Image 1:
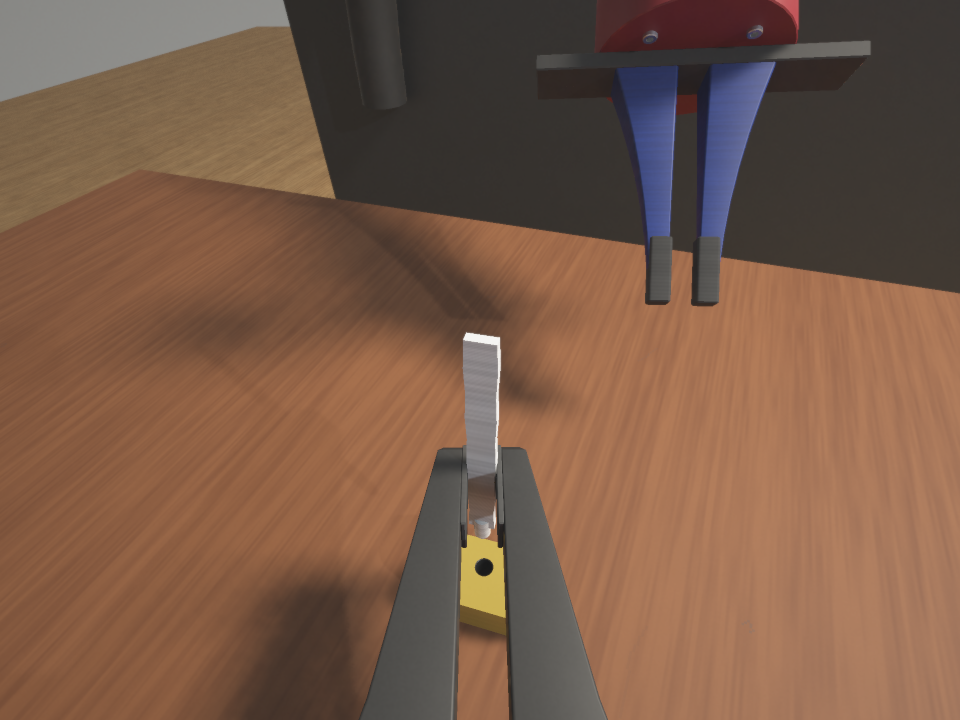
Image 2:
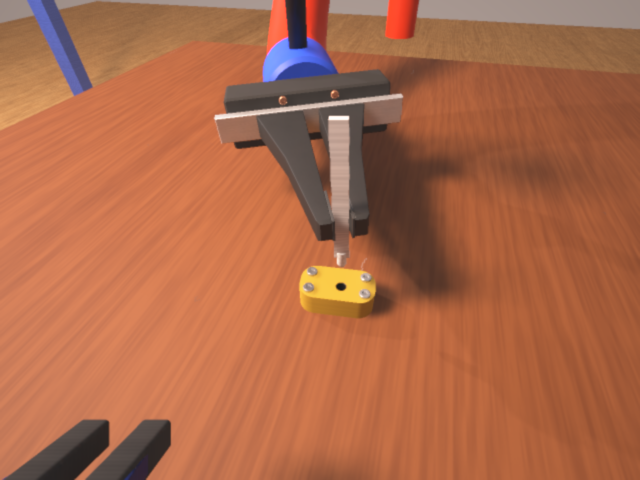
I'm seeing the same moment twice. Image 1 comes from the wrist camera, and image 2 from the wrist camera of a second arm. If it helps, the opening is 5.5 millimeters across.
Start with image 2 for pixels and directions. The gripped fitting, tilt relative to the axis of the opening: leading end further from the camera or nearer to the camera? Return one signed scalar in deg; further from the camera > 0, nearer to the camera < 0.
1

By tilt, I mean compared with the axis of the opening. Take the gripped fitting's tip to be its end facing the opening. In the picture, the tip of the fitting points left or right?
right

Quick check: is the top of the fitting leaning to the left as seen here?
Yes.

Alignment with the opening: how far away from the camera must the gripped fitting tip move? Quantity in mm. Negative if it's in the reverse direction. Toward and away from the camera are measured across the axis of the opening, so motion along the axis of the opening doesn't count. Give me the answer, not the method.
1.2
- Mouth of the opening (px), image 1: (484, 567)
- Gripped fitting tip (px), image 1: (482, 534)
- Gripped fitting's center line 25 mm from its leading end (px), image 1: (482, 486)
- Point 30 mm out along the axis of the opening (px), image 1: (478, 517)
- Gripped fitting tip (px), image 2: (341, 265)
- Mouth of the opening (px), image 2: (341, 286)
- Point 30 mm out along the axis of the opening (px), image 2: (343, 246)
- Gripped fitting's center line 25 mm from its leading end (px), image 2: (341, 227)
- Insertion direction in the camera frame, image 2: [0.00, 0.73, 0.69]
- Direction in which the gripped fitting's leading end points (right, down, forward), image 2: [0.06, 0.72, 0.69]
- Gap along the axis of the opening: 18.3 mm
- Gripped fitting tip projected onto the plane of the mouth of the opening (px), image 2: (340, 288)
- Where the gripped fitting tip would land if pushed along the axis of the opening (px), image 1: (485, 563)

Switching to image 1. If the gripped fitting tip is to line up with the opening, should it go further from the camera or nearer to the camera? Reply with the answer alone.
Nearer
